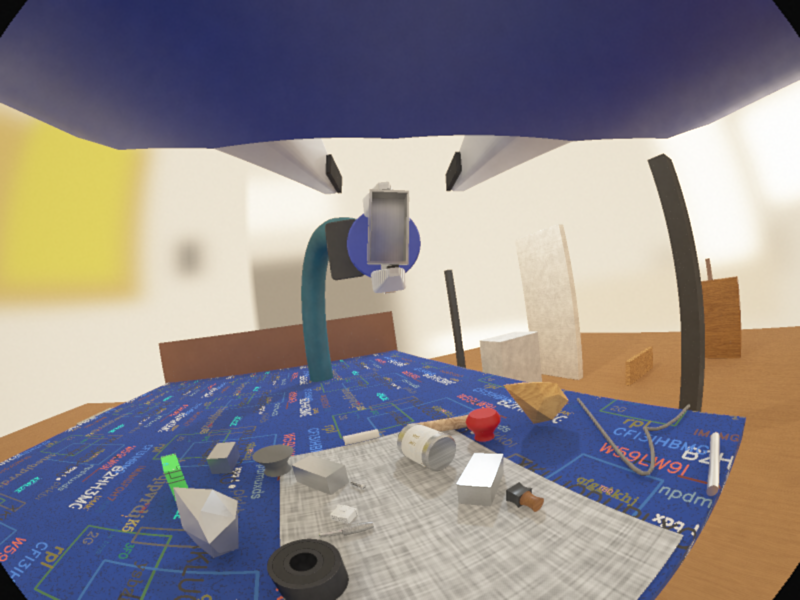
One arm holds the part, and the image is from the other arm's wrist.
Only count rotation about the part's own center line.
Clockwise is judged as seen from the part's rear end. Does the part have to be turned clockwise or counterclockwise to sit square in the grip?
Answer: clockwise
